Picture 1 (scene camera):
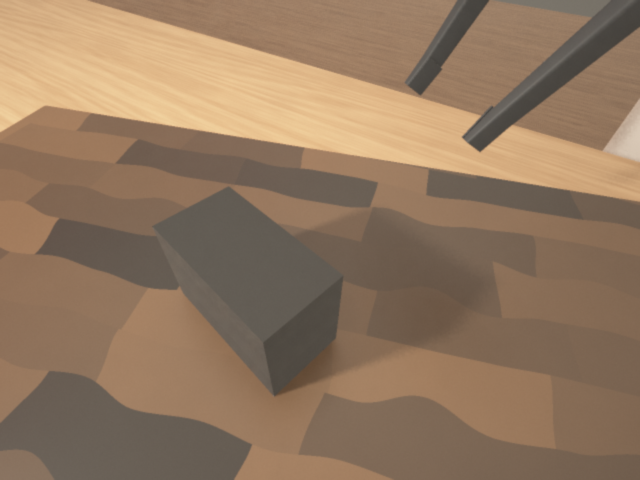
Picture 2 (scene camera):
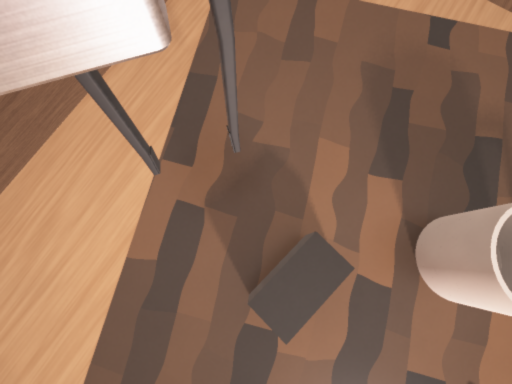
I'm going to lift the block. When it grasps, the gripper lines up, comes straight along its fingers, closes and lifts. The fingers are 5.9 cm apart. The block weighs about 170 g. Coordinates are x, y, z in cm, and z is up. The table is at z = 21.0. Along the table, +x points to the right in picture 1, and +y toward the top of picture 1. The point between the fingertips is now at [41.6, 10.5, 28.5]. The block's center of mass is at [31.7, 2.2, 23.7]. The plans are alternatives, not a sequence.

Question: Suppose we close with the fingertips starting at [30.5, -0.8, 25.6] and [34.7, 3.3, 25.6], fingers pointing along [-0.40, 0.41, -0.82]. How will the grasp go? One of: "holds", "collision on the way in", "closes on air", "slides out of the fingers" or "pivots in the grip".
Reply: holds

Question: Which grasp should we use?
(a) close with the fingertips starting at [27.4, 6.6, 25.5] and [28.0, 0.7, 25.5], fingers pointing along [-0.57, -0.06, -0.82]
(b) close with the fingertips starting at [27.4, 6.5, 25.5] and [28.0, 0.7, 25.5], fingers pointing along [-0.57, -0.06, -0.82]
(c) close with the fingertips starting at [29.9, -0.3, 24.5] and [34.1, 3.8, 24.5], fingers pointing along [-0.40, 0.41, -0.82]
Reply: (c)

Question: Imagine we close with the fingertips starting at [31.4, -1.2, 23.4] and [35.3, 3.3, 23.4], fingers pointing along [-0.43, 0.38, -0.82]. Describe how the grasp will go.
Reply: It's held firmly, and lifts cleanly.

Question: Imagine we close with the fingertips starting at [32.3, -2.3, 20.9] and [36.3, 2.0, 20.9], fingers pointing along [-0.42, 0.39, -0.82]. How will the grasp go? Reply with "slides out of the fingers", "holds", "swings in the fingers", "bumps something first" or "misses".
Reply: bumps something first

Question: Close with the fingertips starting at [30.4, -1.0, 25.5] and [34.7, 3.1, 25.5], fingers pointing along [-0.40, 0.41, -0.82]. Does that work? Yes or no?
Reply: Yes

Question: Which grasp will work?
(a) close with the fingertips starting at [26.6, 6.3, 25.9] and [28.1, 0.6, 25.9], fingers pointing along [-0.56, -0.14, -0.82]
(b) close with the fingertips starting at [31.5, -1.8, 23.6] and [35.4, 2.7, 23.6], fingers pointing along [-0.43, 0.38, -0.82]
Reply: (b)

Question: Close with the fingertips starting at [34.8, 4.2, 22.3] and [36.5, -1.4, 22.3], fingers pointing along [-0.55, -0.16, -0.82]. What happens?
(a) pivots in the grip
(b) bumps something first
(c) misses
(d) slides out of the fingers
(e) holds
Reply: d

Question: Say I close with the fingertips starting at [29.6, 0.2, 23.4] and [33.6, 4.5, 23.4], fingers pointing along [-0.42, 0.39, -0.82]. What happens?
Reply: It's held firmly, and lifts cleanly.
